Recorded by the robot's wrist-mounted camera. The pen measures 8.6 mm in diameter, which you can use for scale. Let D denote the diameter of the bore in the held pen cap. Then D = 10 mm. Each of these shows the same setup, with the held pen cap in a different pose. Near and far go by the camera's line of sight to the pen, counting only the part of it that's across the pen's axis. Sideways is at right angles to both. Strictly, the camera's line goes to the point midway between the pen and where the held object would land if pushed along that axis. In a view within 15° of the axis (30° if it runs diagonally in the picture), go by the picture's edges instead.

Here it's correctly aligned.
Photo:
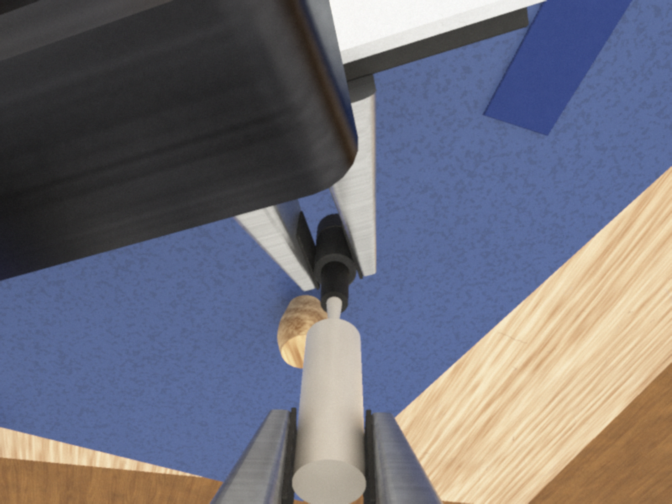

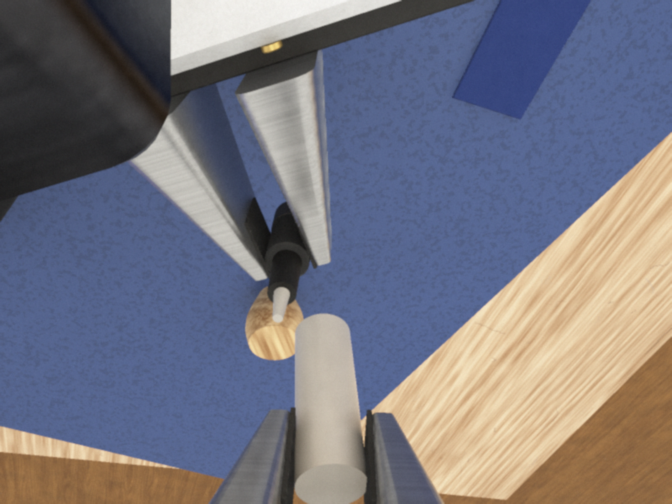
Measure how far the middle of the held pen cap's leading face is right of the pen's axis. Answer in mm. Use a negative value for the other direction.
11.5

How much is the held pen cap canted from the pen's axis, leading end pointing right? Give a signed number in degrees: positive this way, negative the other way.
-5

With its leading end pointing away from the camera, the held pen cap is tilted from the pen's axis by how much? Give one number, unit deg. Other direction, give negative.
-2

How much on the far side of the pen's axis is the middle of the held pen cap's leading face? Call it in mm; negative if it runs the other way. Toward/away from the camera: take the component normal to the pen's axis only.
2.9
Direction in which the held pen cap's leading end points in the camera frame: [-0.06, -0.56, 0.83]
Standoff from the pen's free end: 0.7 mm

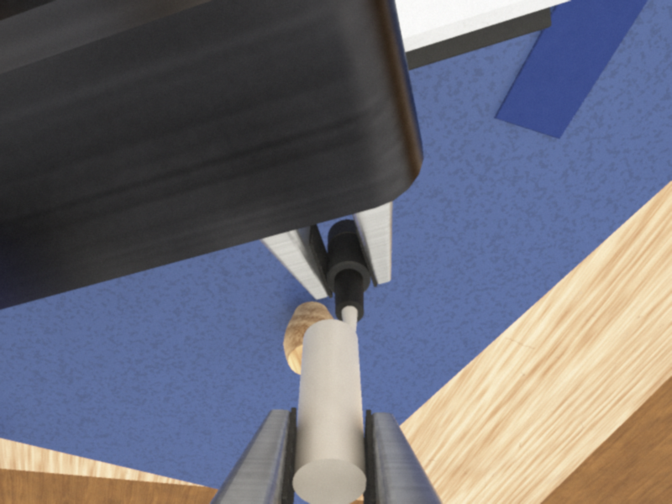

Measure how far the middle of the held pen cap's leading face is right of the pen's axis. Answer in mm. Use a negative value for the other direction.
-5.0

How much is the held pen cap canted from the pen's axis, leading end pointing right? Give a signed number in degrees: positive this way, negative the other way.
-1

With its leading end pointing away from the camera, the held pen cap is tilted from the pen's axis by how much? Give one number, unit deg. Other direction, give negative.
0

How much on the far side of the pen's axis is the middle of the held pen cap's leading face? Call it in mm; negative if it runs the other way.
1.0
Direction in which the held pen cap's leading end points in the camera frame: [-0.01, -0.50, 0.87]
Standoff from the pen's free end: 0.2 mm

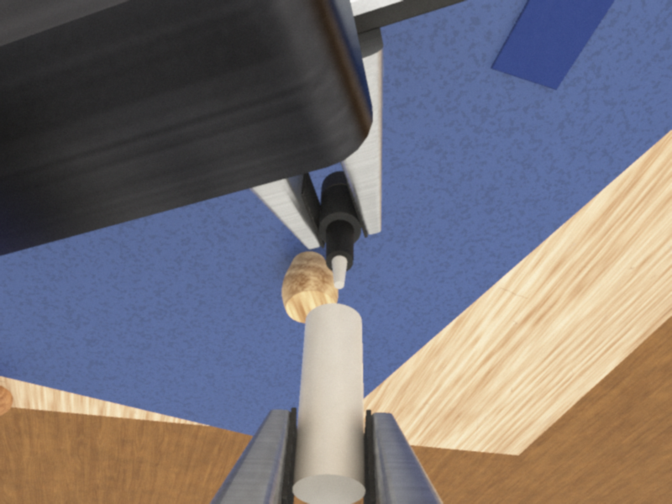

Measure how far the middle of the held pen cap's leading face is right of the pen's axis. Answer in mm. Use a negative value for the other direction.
-1.2

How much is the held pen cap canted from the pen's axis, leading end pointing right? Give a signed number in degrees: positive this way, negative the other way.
0

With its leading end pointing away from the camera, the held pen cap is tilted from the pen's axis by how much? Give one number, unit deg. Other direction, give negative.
-7

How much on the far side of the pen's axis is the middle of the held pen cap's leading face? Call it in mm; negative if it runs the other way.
1.0
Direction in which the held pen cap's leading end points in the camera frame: [0.02, -0.68, 0.74]
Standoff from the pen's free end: 12.9 mm

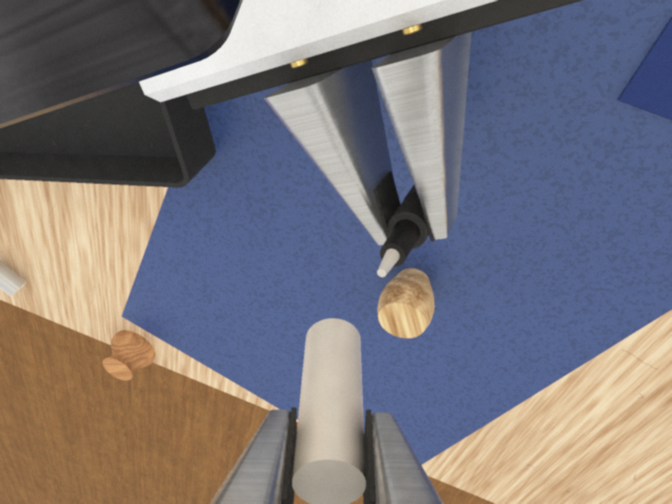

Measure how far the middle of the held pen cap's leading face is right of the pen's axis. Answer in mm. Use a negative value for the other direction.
-1.6

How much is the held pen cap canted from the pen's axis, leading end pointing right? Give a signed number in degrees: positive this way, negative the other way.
-19

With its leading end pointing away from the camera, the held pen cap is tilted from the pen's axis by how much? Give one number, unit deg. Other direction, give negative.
9

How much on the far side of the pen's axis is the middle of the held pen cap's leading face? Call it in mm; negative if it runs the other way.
8.6
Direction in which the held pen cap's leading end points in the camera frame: [0.01, -0.51, 0.86]
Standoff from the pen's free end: 23.1 mm

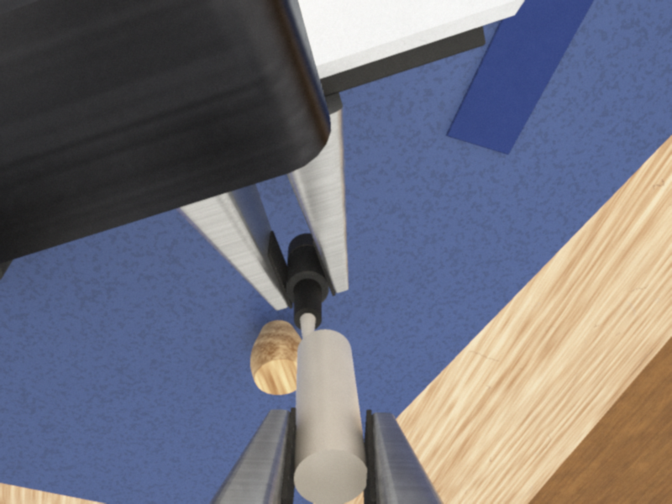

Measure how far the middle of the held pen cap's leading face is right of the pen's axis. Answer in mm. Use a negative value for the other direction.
4.1

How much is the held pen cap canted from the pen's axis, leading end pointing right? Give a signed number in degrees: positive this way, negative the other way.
0

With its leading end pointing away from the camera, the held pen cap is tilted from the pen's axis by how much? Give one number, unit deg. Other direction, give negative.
4

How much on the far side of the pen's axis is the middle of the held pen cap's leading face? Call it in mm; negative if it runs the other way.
1.1
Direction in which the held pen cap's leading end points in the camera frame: [-0.05, -0.39, 0.92]
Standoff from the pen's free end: 3.0 mm

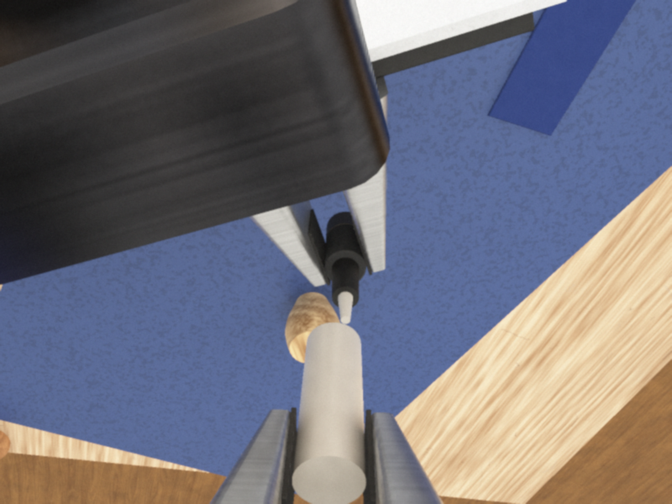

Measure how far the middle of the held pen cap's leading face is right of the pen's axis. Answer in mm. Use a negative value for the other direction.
-3.0

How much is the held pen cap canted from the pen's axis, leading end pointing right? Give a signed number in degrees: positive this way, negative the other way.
0

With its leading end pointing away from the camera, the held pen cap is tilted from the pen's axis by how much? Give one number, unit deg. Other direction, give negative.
3

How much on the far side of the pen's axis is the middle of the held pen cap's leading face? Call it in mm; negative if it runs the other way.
-0.1
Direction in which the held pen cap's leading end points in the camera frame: [0.02, -0.47, 0.88]
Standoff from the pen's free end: 10.1 mm

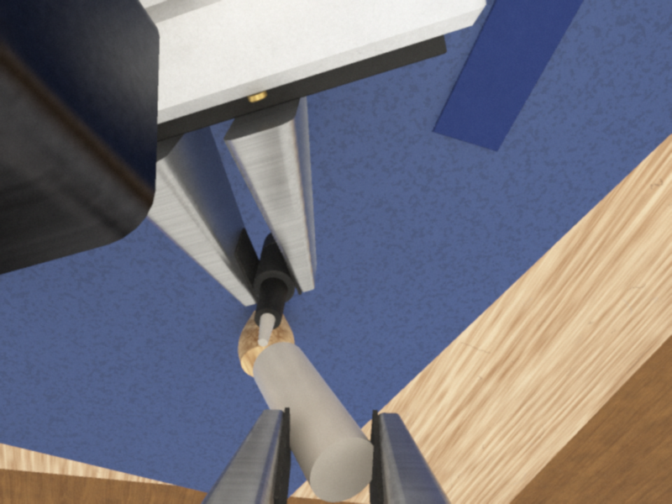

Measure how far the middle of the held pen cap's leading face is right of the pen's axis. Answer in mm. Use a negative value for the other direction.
5.2

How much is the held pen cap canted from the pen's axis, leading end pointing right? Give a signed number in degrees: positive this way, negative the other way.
-21

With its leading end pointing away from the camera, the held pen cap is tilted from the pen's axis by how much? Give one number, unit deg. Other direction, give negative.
17
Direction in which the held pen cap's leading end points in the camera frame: [-0.38, -0.28, 0.88]
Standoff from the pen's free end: 9.1 mm
